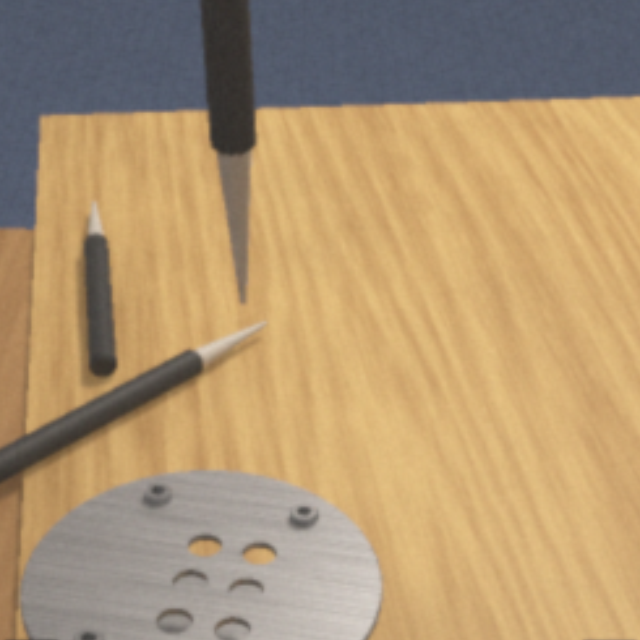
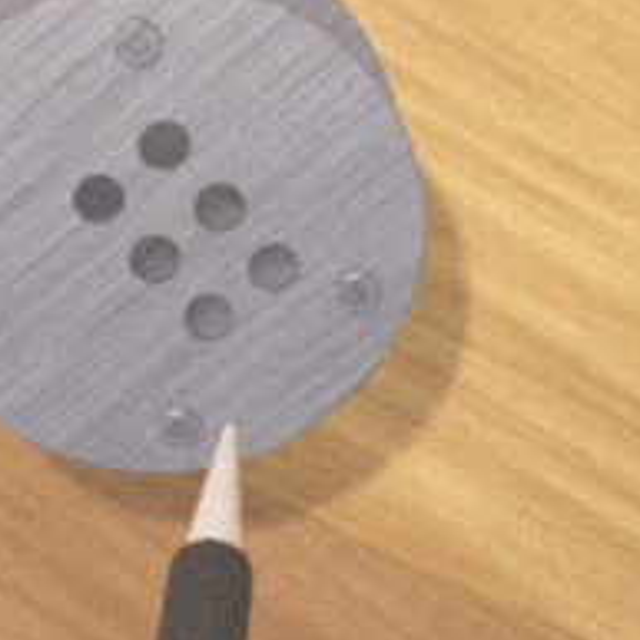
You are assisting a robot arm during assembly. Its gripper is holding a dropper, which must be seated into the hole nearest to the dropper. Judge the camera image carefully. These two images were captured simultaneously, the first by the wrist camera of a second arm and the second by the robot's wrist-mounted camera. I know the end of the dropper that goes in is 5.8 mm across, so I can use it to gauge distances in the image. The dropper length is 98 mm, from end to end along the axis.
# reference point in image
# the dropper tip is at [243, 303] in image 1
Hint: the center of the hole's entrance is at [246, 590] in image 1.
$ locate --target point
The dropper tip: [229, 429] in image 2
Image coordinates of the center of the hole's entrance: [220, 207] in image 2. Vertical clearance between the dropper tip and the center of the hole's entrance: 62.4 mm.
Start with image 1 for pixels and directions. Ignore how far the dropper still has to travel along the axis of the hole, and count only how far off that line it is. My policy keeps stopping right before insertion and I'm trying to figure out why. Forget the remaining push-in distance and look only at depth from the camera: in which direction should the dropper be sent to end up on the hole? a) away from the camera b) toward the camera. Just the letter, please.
b
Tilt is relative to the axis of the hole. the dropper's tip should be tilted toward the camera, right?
no
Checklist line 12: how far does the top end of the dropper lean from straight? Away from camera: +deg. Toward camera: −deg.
4°
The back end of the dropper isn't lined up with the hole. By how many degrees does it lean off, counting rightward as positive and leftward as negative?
-3°
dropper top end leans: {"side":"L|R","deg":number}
{"side":"L","deg":3}
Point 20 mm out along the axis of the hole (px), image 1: [246, 506]
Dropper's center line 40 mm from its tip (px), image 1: [229, 72]
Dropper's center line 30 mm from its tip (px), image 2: [209, 585]
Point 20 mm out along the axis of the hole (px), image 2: [225, 267]
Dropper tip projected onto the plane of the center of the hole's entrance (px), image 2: [211, 207]
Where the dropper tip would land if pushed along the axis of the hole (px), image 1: [243, 587]
